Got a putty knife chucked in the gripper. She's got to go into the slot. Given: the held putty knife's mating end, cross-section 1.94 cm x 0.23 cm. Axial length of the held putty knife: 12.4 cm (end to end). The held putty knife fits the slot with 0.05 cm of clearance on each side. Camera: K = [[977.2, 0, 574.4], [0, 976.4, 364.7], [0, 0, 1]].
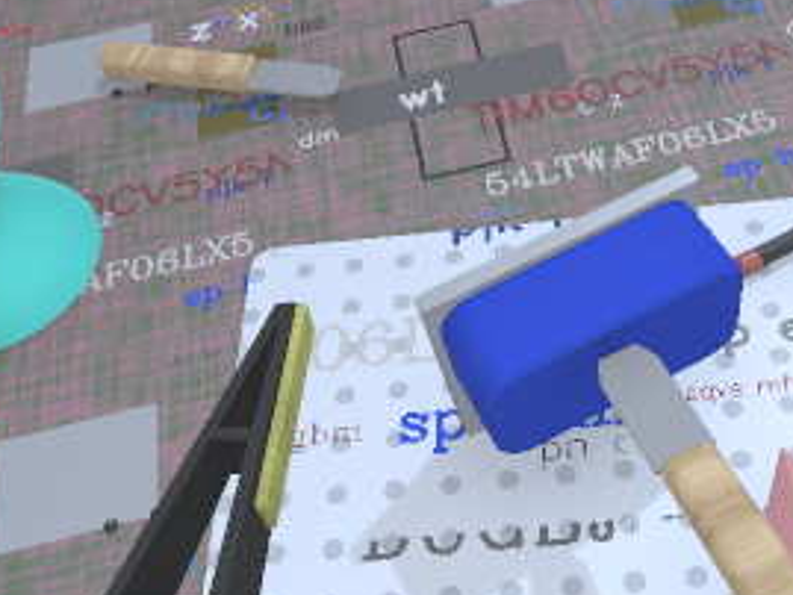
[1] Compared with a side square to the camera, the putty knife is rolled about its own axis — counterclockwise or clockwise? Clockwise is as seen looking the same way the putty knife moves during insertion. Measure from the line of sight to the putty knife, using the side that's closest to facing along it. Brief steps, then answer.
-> Across its tip, its midline runs from (598, 361) to (635, 344)
Square to the camera, that would run from (599, 364) to (634, 341)
So it's rolled about 14° clockwise
Final answer: Clockwise

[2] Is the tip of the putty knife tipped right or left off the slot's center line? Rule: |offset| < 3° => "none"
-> none

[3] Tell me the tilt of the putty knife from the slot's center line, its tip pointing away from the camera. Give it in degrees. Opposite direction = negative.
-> 7
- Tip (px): (617, 353)
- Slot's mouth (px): (588, 364)
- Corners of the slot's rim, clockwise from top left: (559, 376), (617, 347), (617, 352), (560, 382)
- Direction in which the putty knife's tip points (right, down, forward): [-0.42, -0.69, 0.59]
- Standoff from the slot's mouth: 1.9 mm
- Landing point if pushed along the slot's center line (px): (614, 348)
